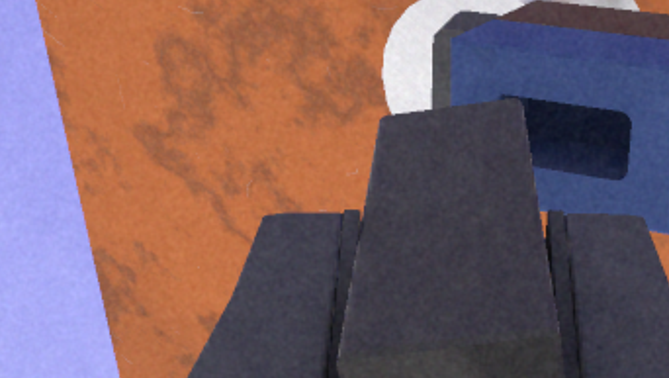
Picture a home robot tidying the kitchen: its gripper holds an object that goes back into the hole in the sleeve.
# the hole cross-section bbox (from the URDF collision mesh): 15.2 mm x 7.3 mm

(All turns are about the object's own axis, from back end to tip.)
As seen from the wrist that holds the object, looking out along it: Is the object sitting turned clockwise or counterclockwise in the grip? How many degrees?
Counterclockwise, 8°

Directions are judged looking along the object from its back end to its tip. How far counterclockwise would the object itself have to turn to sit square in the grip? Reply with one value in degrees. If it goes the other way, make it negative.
-8

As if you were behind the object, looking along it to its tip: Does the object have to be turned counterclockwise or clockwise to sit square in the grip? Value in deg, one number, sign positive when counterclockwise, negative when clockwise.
-8
